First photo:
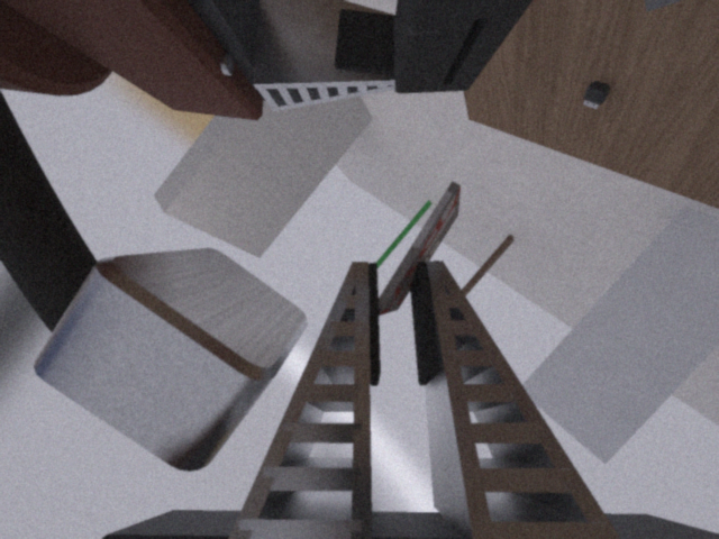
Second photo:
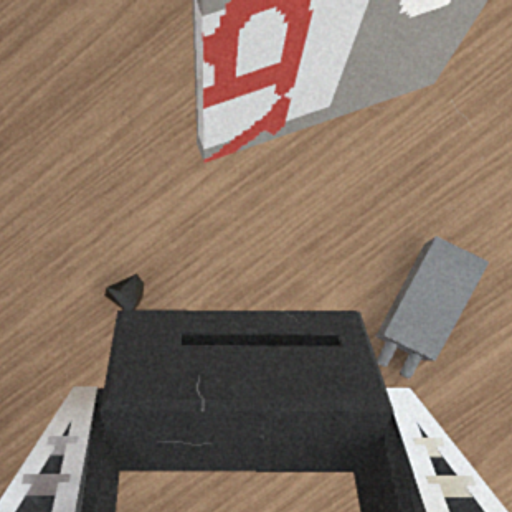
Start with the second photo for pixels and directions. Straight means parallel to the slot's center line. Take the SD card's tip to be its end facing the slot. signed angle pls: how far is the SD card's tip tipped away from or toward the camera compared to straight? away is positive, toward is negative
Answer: +33°
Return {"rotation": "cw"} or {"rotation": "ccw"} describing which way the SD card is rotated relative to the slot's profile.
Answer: {"rotation": "ccw"}
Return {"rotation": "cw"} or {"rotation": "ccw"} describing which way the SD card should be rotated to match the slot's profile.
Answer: {"rotation": "cw"}
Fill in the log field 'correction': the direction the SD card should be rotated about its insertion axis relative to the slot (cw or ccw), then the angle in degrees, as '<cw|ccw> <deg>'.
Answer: cw 19
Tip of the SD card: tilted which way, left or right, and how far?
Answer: 5° to the left
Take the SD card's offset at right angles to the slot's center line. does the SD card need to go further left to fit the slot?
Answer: yes
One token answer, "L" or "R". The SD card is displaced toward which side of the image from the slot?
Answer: R
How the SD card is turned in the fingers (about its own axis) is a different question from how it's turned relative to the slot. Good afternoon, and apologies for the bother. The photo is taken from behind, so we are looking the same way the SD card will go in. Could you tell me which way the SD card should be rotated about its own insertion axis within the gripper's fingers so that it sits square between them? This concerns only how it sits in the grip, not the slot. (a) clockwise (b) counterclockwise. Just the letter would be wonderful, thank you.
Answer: a
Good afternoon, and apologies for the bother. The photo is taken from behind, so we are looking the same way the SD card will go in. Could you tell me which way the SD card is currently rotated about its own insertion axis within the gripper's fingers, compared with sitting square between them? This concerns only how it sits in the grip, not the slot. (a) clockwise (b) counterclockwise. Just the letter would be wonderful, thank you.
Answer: b
